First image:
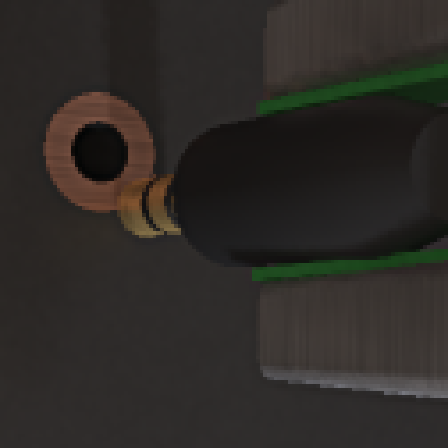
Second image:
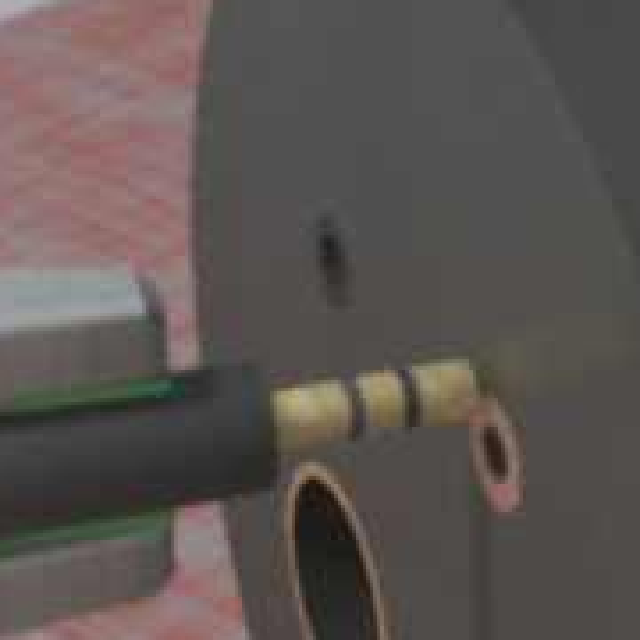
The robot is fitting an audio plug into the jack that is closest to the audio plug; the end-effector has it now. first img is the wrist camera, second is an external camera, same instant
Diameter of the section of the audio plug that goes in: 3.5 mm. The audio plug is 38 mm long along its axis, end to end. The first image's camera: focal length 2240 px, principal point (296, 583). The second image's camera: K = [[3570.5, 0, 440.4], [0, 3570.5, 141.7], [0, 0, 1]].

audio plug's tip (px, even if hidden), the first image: (141, 207)
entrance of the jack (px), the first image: (99, 152)
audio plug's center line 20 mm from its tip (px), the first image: (284, 189)
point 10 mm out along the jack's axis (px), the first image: (163, 132)
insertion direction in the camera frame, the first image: [-0.44, -0.06, 0.90]
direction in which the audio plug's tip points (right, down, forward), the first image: [-0.44, -0.10, 0.89]
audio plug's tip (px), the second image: (474, 386)
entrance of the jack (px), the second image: (495, 453)
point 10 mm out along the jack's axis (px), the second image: (340, 488)
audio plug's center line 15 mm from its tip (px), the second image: (239, 428)
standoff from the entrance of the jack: 0 mm
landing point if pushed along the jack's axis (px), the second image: (477, 385)
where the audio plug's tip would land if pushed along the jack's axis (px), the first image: (140, 208)

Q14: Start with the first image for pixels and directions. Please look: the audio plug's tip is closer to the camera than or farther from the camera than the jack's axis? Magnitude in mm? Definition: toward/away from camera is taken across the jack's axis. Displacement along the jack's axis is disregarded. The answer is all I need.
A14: 2 mm farther

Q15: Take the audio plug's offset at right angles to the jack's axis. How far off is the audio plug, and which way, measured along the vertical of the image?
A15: 4 mm toward the bottom

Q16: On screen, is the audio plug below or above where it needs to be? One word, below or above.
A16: below

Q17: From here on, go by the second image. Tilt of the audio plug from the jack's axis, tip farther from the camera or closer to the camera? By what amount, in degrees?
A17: 1° farther
